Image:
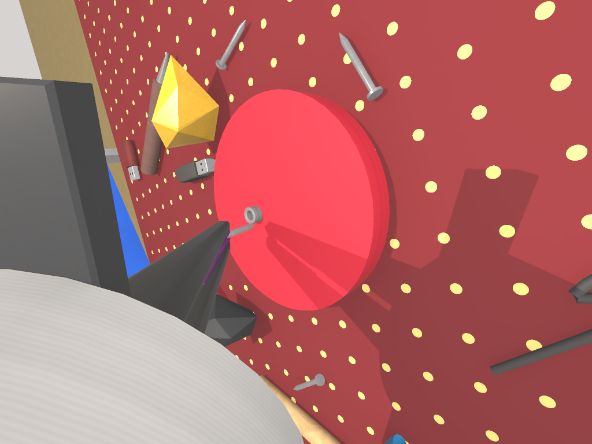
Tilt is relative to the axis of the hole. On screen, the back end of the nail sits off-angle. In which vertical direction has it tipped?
Down
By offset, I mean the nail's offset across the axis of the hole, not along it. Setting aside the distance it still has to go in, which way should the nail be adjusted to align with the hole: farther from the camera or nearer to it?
Farther
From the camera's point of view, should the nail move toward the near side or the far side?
Toward the far side.
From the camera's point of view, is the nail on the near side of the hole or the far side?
The near side.
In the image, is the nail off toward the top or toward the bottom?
Bottom
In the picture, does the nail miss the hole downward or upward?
It misses downward in the picture.
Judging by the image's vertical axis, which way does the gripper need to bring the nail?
Up
